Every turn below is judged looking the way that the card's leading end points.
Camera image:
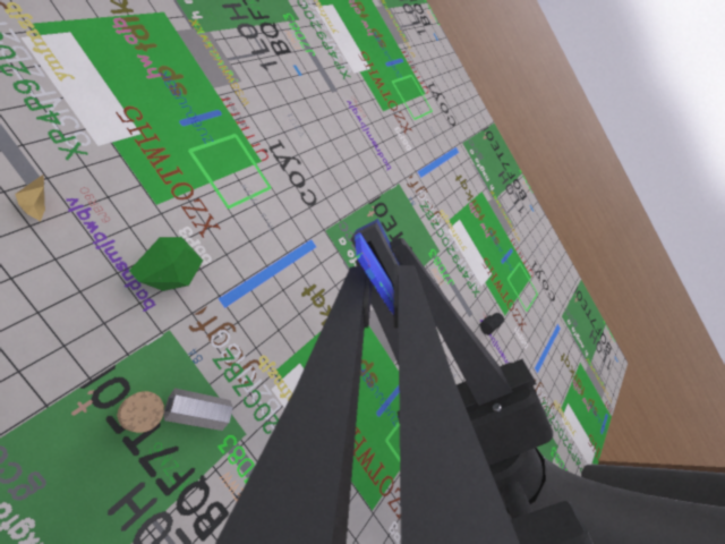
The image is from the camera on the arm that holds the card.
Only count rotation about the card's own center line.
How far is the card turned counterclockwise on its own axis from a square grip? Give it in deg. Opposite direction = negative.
29
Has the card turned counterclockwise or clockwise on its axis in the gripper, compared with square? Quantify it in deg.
counterclockwise, 29°
